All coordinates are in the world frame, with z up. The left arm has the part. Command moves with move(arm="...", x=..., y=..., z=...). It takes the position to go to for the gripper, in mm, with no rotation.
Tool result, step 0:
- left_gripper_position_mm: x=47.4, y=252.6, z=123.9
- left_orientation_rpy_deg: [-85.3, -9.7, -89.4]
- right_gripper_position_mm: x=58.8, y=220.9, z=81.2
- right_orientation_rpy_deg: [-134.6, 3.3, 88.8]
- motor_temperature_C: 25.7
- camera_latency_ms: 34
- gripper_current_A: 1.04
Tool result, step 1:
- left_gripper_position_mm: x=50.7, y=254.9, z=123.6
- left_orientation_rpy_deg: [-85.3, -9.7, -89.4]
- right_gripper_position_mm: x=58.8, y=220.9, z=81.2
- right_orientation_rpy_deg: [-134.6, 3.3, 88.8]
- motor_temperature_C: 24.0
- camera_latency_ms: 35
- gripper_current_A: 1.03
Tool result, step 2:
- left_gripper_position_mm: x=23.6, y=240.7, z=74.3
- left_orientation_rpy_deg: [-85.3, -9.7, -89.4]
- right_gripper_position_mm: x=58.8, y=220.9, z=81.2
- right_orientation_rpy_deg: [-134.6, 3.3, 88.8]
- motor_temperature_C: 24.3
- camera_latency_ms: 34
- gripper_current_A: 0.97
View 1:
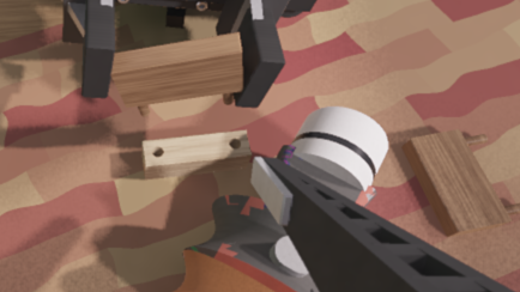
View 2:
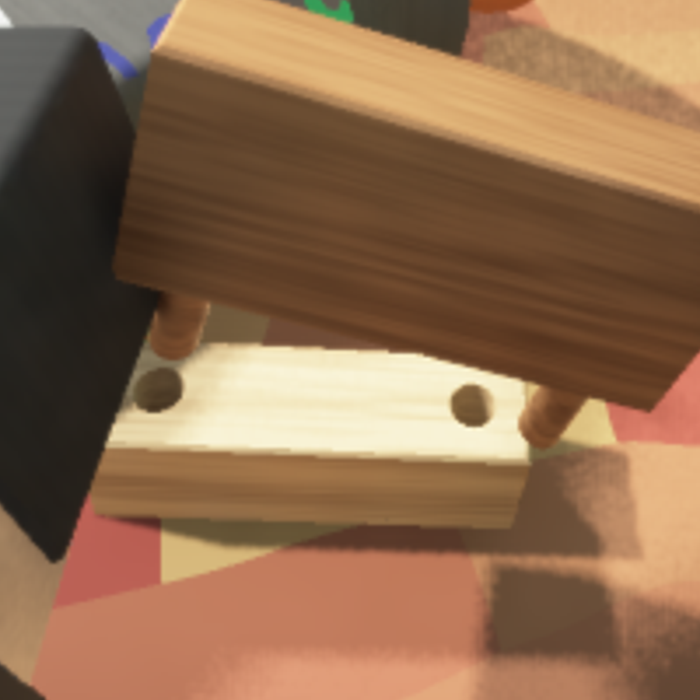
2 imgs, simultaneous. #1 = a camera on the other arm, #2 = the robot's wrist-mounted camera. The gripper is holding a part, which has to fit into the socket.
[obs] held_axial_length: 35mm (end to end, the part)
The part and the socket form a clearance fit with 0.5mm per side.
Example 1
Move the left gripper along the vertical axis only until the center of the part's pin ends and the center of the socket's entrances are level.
move(arm="left", x=23.6, y=240.7, z=56.6)
